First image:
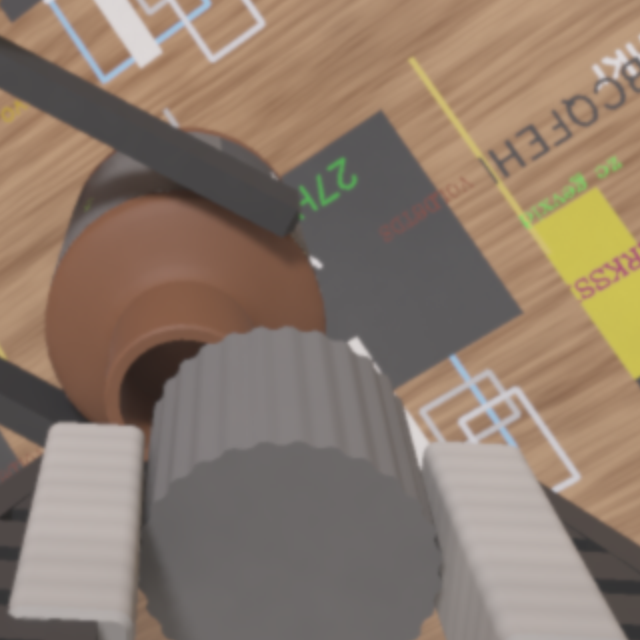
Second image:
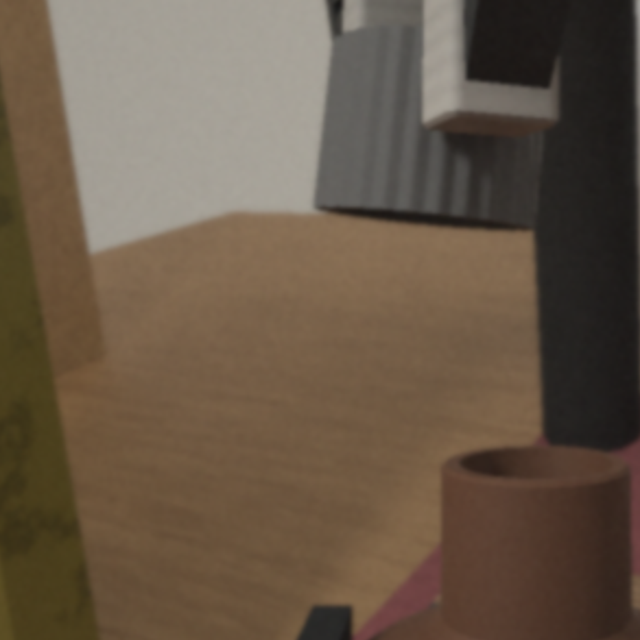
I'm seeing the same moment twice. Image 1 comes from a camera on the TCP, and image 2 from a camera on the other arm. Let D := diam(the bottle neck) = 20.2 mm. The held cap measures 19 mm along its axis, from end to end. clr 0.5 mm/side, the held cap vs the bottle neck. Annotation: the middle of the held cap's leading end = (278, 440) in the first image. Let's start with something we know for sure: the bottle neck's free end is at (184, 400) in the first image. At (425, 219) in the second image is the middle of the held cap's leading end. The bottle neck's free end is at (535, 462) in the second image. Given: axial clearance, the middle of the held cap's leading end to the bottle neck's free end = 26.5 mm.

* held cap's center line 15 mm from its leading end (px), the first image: (284, 538)
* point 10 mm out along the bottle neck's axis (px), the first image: (184, 440)
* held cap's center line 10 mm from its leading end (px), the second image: (433, 135)
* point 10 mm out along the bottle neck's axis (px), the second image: (535, 367)
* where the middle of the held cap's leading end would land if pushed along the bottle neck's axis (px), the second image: (422, 454)
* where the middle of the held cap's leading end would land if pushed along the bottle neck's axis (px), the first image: (260, 331)
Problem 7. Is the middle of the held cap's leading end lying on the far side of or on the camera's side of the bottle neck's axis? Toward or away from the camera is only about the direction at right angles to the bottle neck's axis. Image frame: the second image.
far side
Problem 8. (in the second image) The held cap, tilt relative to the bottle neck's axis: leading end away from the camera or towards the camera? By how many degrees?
0°
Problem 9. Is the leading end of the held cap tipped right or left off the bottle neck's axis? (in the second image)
left
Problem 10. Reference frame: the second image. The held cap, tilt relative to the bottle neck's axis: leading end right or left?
left
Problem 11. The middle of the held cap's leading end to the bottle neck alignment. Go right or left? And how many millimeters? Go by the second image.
right, 12.4 mm
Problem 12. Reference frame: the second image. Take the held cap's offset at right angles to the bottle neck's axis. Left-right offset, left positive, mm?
12.4 mm
